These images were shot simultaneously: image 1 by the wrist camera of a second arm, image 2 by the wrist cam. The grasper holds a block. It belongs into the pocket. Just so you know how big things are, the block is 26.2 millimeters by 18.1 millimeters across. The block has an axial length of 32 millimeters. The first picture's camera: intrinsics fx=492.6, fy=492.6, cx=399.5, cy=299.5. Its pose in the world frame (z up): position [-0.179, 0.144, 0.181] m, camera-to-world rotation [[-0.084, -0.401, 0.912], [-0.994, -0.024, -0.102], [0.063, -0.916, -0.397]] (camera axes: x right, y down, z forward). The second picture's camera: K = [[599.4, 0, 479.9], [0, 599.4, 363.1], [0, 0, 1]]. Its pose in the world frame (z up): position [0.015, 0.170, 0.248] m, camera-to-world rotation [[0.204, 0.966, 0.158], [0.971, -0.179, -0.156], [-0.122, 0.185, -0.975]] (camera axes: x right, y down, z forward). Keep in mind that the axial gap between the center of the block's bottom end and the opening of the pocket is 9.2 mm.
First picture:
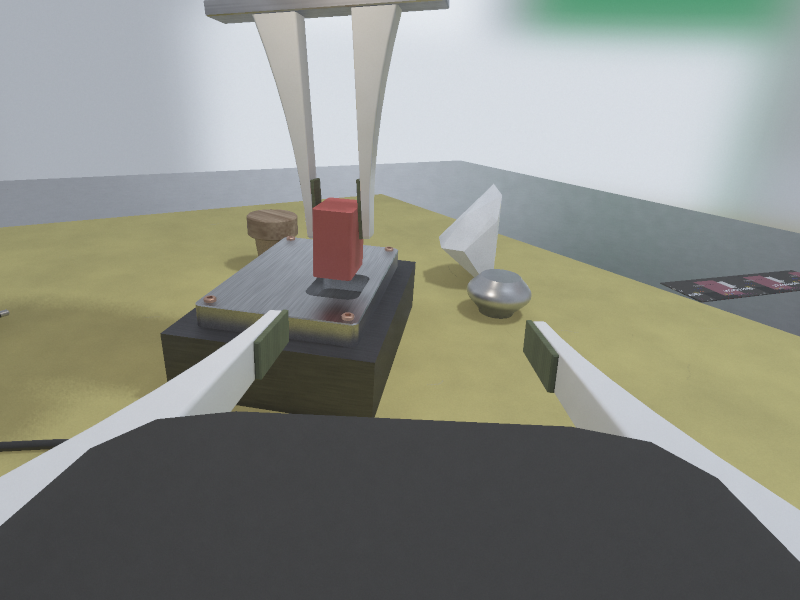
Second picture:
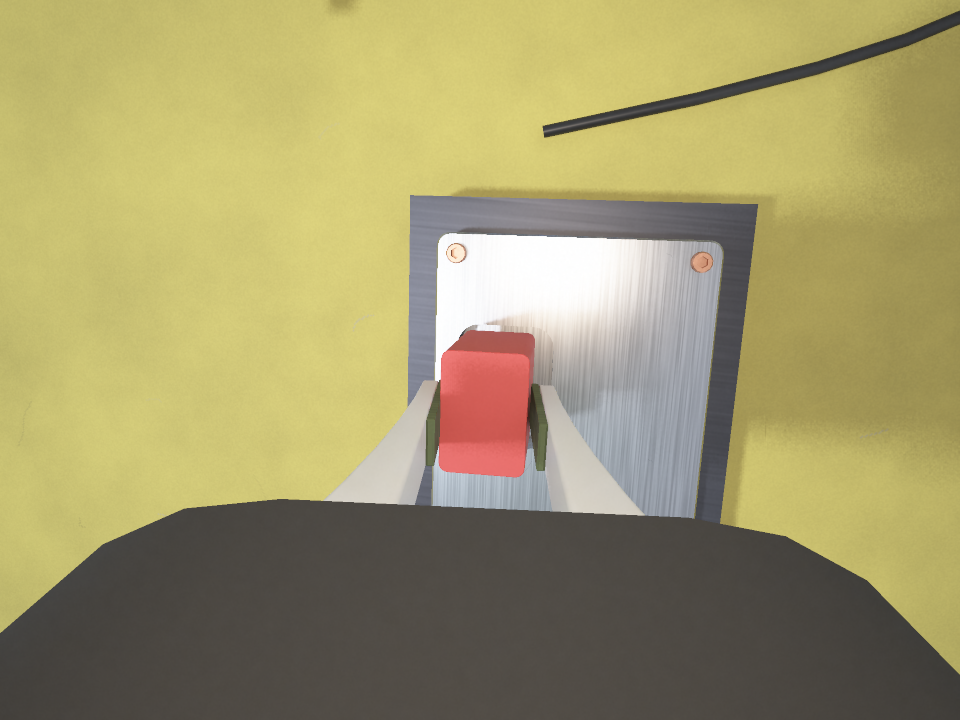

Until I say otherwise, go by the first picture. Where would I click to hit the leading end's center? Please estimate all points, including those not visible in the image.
[338, 269]
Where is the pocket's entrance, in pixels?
[338, 284]
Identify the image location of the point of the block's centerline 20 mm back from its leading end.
[339, 229]
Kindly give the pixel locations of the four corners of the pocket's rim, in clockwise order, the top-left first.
[323, 270], [371, 276], [356, 301], [302, 294]
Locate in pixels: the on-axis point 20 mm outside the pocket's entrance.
[339, 245]
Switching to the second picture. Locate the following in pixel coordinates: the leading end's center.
[497, 381]
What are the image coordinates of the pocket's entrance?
[503, 387]
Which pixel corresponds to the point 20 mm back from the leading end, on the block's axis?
[489, 400]
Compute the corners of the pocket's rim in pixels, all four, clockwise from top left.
[458, 323], [554, 328], [547, 450], [454, 443]
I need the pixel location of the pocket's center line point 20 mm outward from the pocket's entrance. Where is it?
[496, 406]
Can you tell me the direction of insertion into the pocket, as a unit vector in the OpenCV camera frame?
[0.12, -0.19, 0.98]
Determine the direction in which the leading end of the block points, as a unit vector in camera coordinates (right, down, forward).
[0.12, -0.18, 0.98]
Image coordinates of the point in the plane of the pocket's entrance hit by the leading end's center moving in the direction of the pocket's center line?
[500, 374]
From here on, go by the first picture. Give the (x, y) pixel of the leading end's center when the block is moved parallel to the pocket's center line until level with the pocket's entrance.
[338, 287]
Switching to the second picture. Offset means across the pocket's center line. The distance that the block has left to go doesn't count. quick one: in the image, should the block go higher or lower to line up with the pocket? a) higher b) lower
b
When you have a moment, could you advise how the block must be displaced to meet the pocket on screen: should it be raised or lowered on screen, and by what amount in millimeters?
Lowered, 4 mm
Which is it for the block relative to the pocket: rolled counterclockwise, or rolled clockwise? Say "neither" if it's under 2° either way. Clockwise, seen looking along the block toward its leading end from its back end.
neither
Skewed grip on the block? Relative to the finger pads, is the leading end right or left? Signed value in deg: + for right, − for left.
5.7
